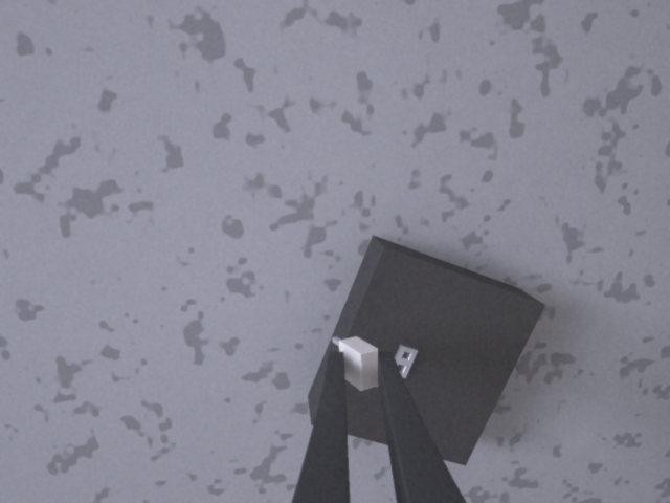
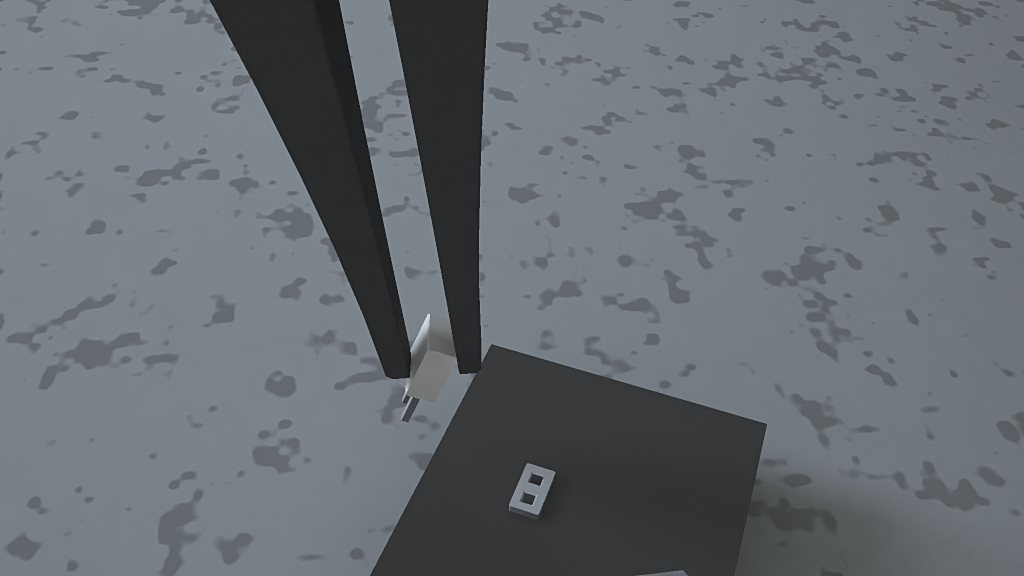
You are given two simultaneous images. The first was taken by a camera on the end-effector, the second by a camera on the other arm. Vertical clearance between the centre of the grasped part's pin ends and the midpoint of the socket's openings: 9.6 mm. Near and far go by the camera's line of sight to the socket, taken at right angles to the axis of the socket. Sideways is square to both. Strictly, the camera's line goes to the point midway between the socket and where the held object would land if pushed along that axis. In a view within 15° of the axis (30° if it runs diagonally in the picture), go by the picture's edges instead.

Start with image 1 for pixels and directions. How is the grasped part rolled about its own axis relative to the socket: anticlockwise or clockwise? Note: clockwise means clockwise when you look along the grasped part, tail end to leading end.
Anticlockwise

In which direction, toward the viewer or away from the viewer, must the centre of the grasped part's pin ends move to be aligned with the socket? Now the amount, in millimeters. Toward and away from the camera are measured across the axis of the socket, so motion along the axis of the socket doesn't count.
21 mm away

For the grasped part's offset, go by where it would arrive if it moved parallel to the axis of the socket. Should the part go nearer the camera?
No
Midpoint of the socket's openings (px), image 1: (403,362)
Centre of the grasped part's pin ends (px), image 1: (334,346)
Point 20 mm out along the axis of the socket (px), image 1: (420,392)
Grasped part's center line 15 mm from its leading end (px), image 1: (358,362)
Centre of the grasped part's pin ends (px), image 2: (405,410)
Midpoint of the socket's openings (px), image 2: (532,488)
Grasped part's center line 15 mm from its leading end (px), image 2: (431,358)
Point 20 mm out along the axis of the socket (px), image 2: (538,425)
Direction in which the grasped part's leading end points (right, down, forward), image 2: [-0.40, 0.74, 0.55]
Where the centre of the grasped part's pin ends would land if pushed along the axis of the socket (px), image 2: (406,439)
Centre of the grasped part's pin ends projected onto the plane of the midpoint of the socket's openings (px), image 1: (331,334)

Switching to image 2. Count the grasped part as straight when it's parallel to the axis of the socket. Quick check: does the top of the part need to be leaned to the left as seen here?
Yes.
